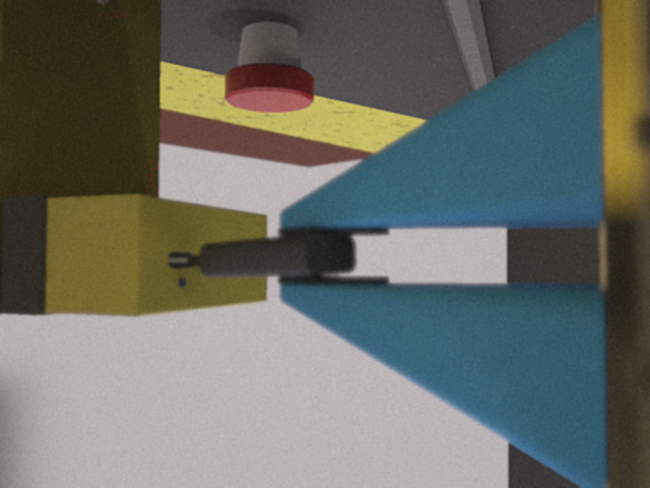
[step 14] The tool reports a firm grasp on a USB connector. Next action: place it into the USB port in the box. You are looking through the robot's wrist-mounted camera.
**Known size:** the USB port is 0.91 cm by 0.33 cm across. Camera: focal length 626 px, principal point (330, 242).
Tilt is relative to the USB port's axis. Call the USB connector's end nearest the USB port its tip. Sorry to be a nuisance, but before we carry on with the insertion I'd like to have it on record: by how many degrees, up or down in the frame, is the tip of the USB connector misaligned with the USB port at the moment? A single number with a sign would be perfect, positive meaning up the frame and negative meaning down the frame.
-1.6°
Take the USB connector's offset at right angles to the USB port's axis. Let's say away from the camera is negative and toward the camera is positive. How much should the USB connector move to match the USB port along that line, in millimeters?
+2.6 mm
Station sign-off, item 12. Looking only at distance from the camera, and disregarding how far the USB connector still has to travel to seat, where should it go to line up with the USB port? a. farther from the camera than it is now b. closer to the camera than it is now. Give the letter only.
b
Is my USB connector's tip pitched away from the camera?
Yes.
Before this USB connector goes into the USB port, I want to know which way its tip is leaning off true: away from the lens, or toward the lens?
Away from the lens
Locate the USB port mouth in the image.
(181, 260)
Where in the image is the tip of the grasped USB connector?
(205, 261)
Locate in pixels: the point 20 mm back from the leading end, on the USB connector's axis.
(263, 257)
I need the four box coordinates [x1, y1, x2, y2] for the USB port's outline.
[167, 251, 194, 268]
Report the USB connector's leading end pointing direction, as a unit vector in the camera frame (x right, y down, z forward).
[-0.66, 0.05, 0.75]
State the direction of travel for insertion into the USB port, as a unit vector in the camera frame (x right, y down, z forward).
[-0.93, 0.01, 0.37]
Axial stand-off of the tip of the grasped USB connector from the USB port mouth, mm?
3.7 mm
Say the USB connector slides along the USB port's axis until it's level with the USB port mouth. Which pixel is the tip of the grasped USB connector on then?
(189, 261)
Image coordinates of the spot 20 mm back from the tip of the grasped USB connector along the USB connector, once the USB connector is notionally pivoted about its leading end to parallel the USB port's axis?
(296, 261)
